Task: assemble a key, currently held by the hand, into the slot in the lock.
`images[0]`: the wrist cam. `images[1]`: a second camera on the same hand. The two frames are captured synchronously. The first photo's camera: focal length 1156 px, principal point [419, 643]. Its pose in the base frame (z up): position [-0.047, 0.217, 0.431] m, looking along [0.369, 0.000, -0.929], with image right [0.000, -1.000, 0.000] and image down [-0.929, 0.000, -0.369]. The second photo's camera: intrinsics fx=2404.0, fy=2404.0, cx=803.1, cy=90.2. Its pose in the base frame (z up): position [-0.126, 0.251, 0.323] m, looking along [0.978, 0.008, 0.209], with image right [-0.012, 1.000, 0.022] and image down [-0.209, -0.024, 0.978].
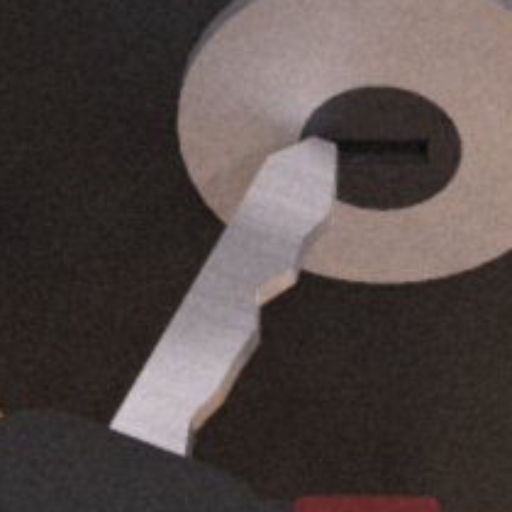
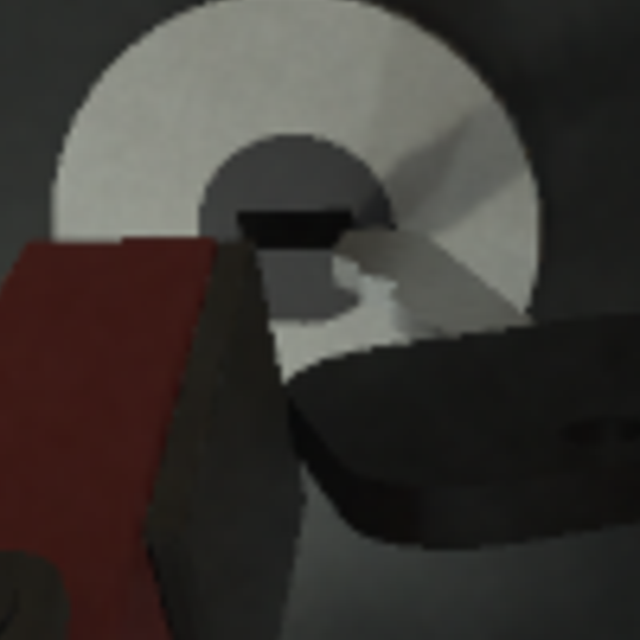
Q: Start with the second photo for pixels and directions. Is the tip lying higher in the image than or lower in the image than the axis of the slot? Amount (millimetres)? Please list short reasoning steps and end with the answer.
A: Tip at [361, 243], slot at [296, 230]
Gap along the axis ≈ 0.6 mm
Pushed straight in, it lands at [363, 241]
Its miss has a component of 11.3 px toward the bottom of the picture
Scale that way ≈ 15.28 px/mm
Offset = 11.3 / 15.28 = 0.7 mm
Answer: Lower, 0.7 mm
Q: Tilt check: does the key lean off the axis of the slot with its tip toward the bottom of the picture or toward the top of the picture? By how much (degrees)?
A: Down, 2°
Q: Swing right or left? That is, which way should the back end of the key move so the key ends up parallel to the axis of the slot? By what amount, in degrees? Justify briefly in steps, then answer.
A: Tip at [361, 243]
30 mm back along its center line: [497, 364]
If it were straight, that would be at [263, 403]
The difference has a component of 228.1 px right
At about 19.53 px/mm, that's 228.1 / 19.53 = 11.7 mm
Its back end leans asin(11.7 / 30) = 23° that way, so its tip points left
Answer: Left, 23°
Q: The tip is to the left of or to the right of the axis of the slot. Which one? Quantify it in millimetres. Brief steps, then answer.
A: Tip at [361, 243], slot at [296, 230]
Gap along the axis ≈ 0.6 mm
Pushed straight in, it lands at [363, 241]
Its miss has a component of 66.2 px right
Scale that way ≈ 15.85 px/mm
Offset = 66.2 / 15.85 = 4.2 mm
Answer: Right, 4.2 mm
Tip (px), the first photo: [325, 149]
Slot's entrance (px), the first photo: [380, 152]
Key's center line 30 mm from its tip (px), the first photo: [141, 472]
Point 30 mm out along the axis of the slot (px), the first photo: [375, 495]
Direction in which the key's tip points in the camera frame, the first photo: [0.39, -0.87, 0.31]
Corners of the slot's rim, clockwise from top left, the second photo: [237, 211], [353, 208], [355, 248], [240, 251]
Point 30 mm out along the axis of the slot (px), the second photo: [182, 386]
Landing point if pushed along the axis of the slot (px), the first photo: [325, 143]
